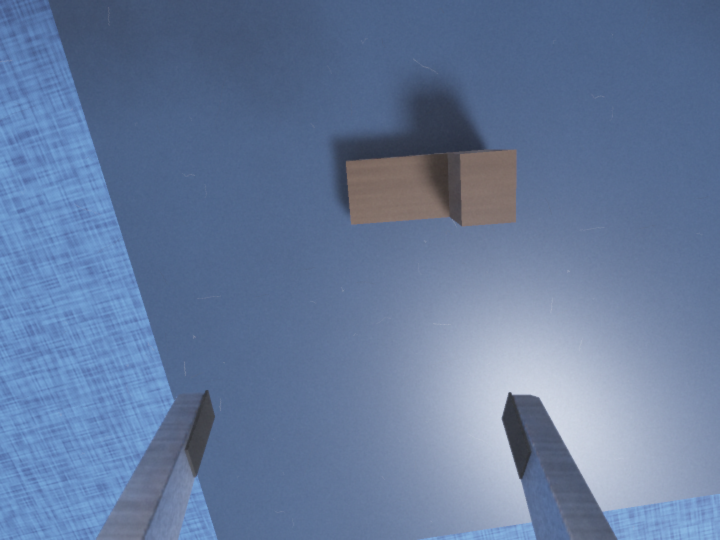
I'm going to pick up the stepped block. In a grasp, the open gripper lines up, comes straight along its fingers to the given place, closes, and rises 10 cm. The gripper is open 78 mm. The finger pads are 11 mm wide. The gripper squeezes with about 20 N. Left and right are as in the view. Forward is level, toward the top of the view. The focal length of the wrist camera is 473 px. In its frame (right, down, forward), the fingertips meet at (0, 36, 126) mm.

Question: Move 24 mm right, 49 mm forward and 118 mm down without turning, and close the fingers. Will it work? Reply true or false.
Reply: false
